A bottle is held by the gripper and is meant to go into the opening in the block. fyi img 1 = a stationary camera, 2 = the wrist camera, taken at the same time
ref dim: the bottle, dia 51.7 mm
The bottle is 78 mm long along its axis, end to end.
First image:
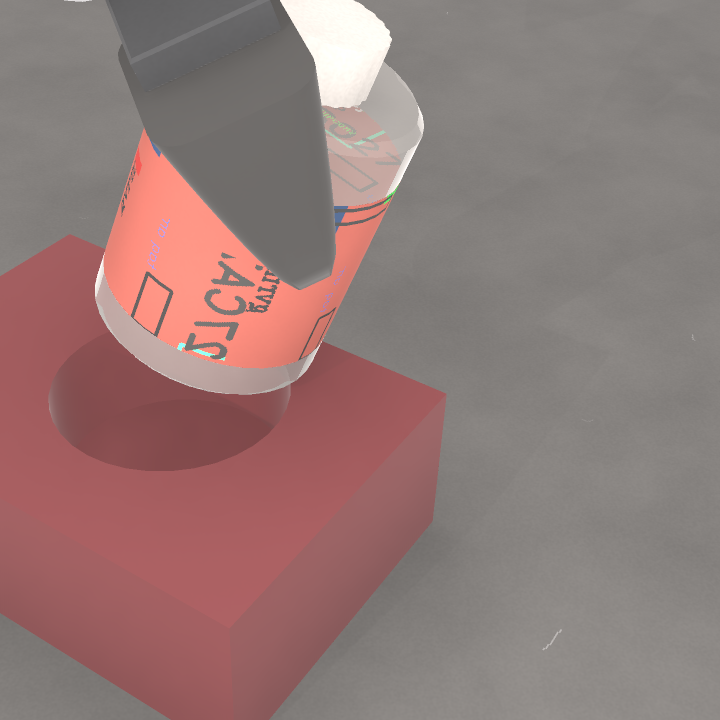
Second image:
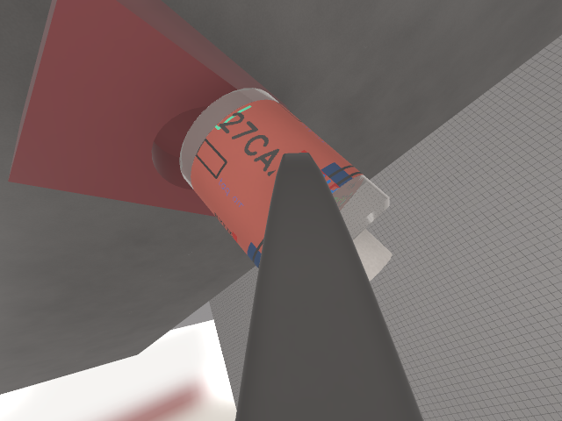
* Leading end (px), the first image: [206, 319]
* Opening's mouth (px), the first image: [171, 388]
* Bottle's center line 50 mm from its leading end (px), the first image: [279, 136]
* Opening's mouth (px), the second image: [210, 155]
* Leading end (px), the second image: [231, 142]
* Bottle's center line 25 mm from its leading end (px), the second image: [267, 179]
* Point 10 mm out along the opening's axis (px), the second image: [215, 169]
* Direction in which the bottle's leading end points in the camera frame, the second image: [-0.65, -0.70, 0.29]
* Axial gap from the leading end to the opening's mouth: 8.8 mm
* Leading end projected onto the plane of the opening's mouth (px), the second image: [225, 130]
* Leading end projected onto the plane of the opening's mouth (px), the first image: [207, 349]

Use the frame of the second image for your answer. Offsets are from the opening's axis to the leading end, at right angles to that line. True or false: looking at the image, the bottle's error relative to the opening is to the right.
True

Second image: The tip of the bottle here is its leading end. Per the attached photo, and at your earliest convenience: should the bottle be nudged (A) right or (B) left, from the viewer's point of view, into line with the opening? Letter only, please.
B

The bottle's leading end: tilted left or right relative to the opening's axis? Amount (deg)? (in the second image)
Left, 18 deg

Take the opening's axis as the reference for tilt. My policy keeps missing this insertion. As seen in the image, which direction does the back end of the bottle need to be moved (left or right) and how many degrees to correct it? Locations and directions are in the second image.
Left, 18 degrees

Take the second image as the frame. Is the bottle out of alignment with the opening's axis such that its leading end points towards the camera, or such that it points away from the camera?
Towards

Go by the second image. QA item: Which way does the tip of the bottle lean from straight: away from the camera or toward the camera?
The tip leans 8° toward the camera.

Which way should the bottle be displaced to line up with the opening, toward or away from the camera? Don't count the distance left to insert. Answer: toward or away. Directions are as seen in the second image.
away

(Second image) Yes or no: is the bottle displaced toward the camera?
Yes

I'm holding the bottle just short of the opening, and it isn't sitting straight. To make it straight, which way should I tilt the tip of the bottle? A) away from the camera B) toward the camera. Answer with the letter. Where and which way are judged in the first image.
B
